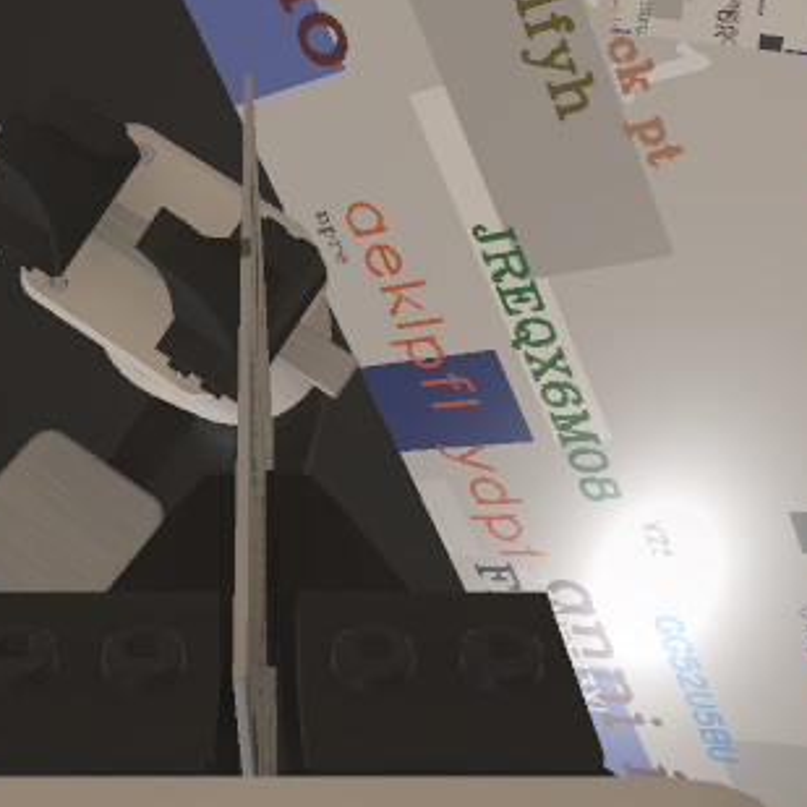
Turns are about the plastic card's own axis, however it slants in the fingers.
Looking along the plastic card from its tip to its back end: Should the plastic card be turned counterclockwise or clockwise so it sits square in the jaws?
counterclockwise
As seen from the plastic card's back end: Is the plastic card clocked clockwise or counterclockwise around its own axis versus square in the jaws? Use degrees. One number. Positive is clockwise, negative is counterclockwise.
-2.9
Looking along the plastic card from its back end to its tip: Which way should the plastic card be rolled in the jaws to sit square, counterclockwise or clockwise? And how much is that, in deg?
clockwise, 2.9°
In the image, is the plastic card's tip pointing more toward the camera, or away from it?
away
